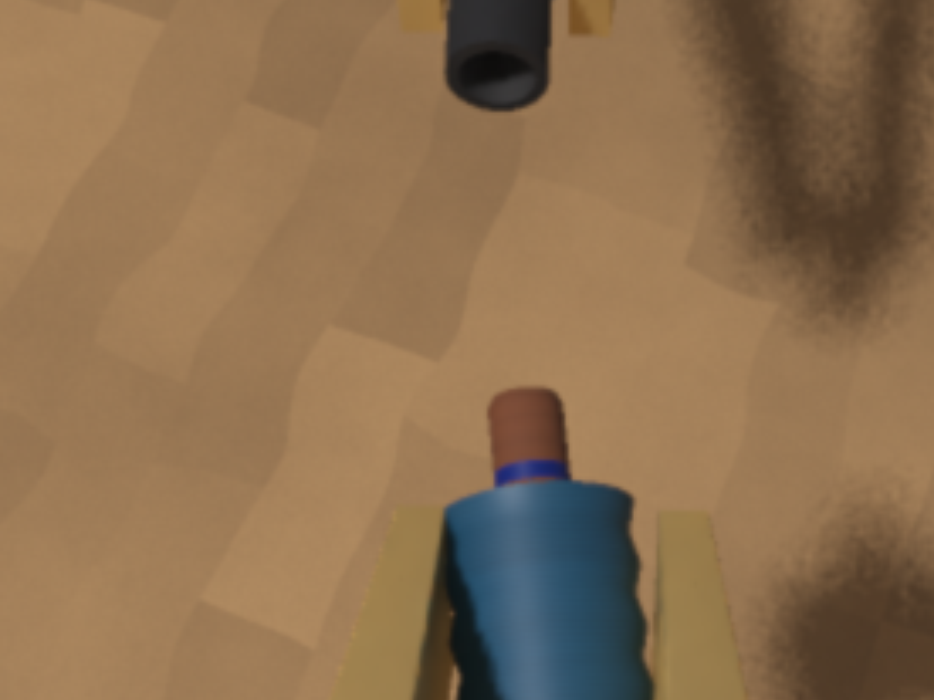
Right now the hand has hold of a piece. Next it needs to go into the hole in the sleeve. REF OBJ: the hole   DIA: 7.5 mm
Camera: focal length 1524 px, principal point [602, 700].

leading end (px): [524, 399]
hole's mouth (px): [496, 77]
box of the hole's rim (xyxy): [458, 51, 535, 102]
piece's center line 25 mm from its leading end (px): [552, 669]
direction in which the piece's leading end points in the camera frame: [-0.10, -0.98, 0.16]
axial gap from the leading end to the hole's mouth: 35 mm
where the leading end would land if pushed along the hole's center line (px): [536, 76]
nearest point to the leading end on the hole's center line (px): [482, 400]
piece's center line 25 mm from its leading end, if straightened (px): [514, 662]
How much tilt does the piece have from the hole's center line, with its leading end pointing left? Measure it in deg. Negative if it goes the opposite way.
8
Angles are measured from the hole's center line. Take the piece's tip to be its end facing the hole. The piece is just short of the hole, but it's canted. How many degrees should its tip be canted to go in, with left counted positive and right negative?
-8°
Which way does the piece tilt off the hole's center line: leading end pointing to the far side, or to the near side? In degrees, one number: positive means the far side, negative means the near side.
-6
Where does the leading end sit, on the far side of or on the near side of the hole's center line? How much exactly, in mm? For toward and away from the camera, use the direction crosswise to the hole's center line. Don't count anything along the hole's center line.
near side, 1 mm
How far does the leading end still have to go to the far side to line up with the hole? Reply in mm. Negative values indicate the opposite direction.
1
